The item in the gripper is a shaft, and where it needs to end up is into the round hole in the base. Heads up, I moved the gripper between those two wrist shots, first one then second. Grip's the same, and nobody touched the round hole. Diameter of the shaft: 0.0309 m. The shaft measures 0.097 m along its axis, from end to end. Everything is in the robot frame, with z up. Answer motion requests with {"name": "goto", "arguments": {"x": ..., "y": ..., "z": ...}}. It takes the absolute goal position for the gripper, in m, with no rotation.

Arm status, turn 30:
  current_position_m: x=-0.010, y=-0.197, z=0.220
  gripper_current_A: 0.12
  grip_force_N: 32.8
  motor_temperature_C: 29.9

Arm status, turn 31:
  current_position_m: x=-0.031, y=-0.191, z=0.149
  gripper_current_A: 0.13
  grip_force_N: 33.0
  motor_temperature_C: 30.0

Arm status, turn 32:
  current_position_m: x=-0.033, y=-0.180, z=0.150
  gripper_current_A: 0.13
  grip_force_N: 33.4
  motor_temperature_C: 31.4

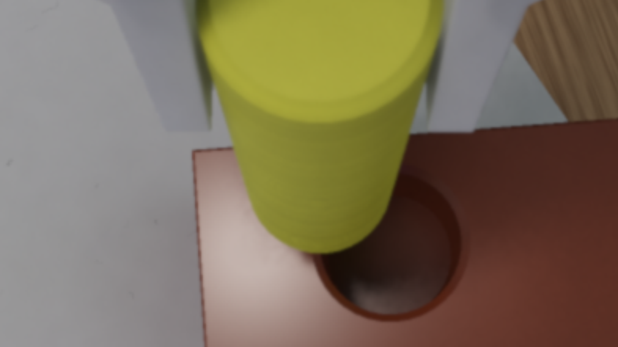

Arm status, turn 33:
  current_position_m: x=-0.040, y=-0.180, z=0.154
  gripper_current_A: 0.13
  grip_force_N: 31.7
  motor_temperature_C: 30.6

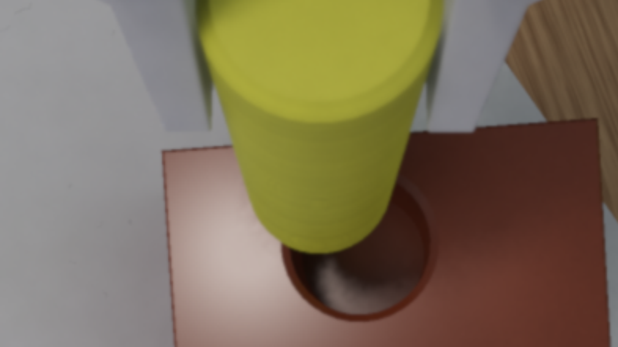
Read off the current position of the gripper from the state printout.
x=-0.040, y=-0.180, z=0.154

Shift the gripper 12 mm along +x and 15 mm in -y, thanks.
{"name": "goto", "arguments": {"x": -0.028, "y": -0.195, "z": 0.154}}
